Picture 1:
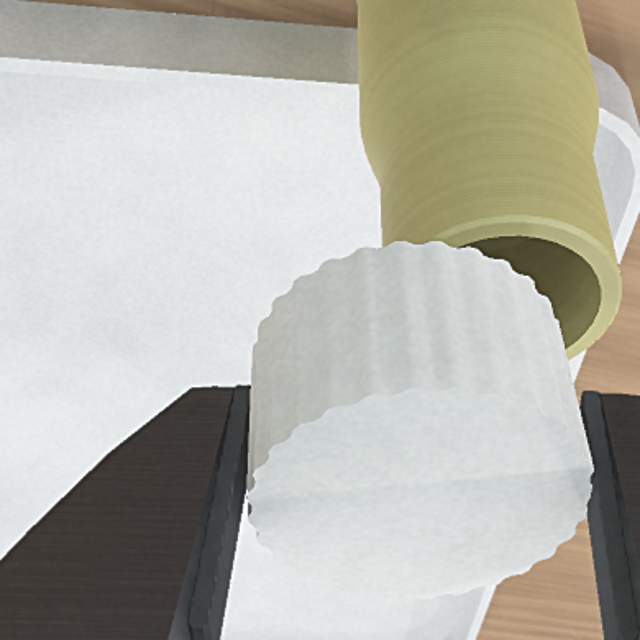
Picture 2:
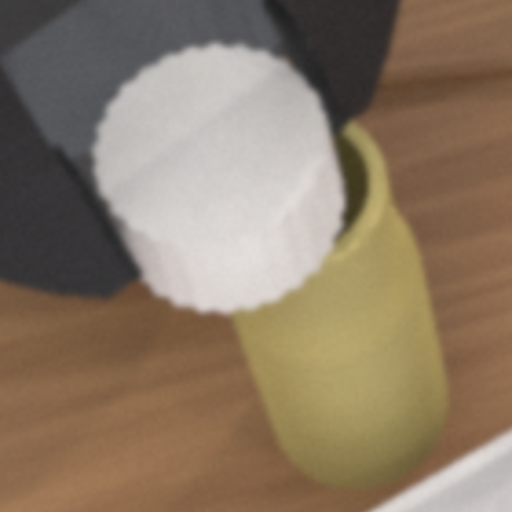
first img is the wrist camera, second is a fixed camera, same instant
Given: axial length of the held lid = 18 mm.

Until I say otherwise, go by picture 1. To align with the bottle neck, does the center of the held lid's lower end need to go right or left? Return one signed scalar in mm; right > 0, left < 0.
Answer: 10

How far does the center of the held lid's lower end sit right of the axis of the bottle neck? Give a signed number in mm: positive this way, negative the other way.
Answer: -10
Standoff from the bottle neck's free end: 6 mm
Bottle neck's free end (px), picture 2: (297, 186)
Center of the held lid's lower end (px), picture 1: (407, 360)
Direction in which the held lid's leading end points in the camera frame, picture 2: [0.06, 0.58, 0.81]

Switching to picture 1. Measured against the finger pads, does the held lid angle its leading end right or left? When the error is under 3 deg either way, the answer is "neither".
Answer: Left
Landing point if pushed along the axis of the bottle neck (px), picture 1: (404, 312)
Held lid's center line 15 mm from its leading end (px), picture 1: (419, 480)
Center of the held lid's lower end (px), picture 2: (231, 210)
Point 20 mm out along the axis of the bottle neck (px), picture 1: (524, 469)
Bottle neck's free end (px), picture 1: (503, 307)
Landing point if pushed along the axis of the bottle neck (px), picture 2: (238, 230)
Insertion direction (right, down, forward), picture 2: [0.04, 0.52, 0.86]

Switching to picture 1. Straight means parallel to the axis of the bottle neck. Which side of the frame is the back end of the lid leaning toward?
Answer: Right

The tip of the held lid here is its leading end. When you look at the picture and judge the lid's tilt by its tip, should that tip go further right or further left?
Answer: The tip should go further right.

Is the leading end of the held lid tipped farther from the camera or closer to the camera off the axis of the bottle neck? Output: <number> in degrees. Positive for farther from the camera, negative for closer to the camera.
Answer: 4

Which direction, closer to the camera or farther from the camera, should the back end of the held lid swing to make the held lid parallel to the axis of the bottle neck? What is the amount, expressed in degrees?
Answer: Farther, 4 deg
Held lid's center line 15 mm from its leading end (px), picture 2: (213, 154)
